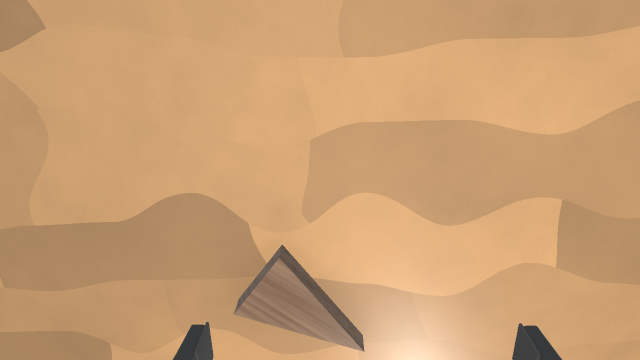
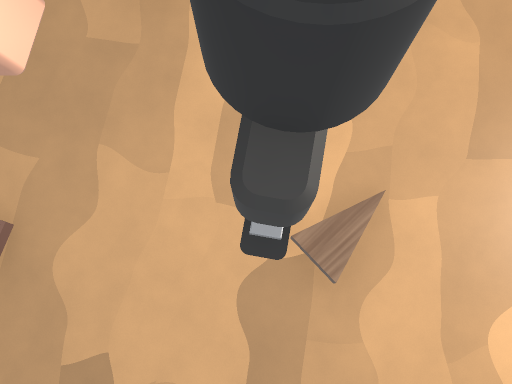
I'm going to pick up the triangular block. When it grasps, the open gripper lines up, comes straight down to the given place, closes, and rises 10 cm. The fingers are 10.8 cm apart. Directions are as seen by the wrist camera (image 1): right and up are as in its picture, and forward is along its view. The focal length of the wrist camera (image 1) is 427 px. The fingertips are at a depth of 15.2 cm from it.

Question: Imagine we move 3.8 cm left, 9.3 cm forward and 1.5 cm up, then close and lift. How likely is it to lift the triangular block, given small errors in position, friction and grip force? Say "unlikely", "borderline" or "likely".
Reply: borderline

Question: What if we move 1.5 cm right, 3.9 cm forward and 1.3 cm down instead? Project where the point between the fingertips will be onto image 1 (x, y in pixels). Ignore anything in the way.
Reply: (387, 336)
